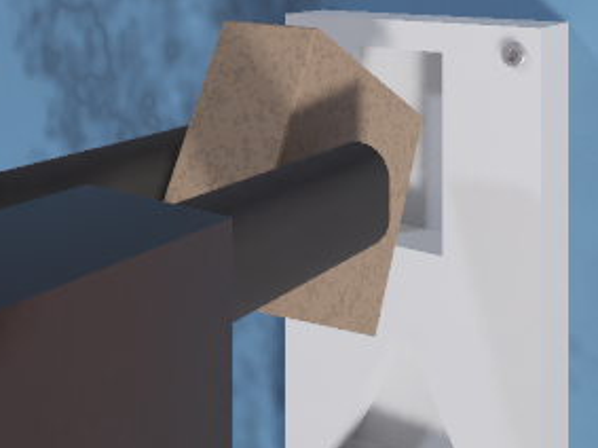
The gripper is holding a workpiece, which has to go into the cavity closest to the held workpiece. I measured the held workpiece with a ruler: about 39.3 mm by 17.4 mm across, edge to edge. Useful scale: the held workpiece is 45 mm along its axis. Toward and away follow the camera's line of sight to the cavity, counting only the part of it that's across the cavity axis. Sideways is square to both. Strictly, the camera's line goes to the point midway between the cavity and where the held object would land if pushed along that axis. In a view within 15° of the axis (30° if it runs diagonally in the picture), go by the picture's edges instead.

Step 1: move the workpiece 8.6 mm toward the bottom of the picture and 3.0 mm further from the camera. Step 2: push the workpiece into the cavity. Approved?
No. That move goes the wrong way. Swing the workpiece's tail end 21° toward the bottom of the picture and 19° further from the camera, pivoting on its leading end. Move the workpiece 8.6 mm toward the top of the picture and 3.0 mm further from the camera. Then push it straight in.
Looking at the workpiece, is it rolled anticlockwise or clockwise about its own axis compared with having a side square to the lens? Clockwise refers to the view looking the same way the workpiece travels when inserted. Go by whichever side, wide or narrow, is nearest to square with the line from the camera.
anticlockwise
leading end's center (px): (359, 213)
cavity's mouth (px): (400, 148)
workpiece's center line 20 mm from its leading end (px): (310, 189)
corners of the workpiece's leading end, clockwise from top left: (345, 107), (424, 117), (376, 337), (291, 315)
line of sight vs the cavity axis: 34°
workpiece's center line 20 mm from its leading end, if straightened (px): (291, 246)
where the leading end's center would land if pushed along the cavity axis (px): (426, 181)
